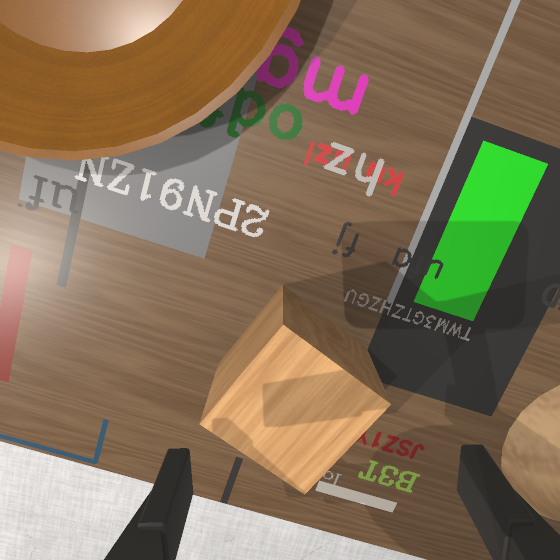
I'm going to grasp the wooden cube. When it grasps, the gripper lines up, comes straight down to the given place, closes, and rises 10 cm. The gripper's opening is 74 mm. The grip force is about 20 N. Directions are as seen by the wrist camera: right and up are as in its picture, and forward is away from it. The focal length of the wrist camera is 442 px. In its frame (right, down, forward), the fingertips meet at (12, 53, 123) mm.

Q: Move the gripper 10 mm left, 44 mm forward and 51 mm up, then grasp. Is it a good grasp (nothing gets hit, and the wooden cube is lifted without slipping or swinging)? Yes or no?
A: No

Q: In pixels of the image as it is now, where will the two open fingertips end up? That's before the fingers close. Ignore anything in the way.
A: (189, 287) and (385, 283)

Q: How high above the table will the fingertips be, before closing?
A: 17 mm

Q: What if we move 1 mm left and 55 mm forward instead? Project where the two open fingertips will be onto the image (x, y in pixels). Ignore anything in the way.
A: (217, 412) and (401, 410)

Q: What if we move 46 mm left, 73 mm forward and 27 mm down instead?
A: (122, 459) and (288, 457)
